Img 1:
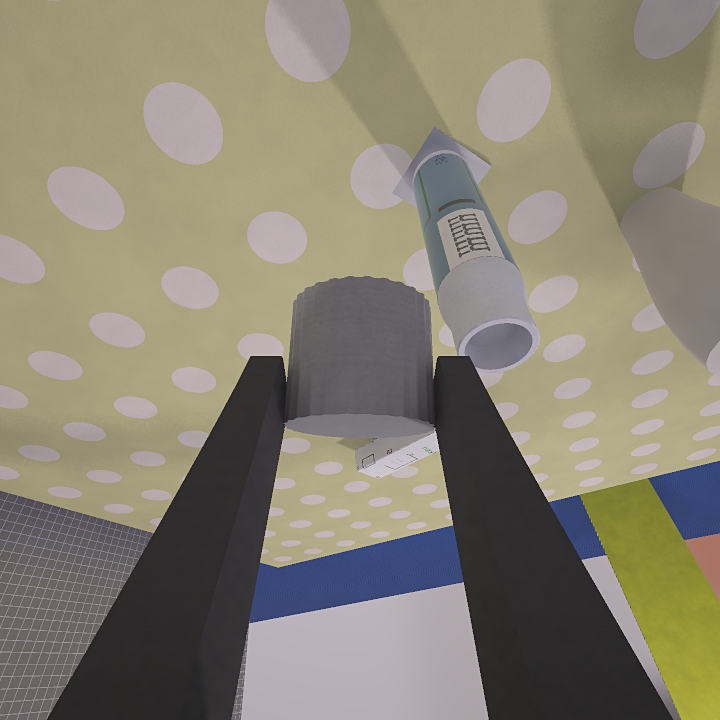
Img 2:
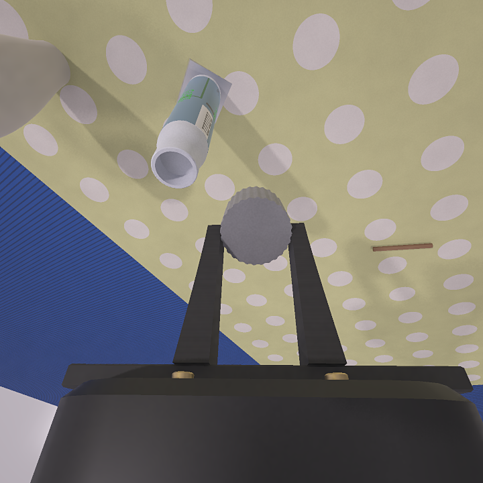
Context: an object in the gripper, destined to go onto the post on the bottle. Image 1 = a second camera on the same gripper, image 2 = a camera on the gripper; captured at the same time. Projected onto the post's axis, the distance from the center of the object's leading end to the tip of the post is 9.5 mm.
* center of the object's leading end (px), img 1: (361, 311)
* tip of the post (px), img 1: (497, 347)
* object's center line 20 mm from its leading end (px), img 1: (359, 409)
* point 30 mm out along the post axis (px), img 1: (533, 453)
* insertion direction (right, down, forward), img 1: [0.00, -0.73, 0.68]
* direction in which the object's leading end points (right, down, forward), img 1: [0.02, -0.95, 0.32]
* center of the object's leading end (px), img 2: (254, 216)
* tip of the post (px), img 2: (174, 169)
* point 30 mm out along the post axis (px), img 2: (157, 212)
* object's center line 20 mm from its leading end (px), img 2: (255, 229)
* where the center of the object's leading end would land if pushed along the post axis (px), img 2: (254, 203)
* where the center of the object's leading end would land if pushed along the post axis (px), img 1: (361, 283)
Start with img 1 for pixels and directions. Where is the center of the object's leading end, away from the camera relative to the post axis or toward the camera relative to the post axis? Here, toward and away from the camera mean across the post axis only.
toward
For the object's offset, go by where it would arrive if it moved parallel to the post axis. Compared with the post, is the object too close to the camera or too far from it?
Too close
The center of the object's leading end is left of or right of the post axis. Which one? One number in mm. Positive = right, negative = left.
-27.8
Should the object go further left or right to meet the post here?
right
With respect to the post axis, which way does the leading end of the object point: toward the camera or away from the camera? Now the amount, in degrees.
toward, 23°
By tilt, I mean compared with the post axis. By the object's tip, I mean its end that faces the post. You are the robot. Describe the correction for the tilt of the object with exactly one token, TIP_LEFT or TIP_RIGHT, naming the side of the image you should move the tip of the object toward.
TIP_LEFT
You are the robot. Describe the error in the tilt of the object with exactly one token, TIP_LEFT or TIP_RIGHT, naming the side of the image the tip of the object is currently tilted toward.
TIP_RIGHT
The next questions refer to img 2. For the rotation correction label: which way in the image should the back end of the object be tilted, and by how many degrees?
Right, 5°
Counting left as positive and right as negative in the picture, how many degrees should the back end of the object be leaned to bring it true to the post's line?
-5°
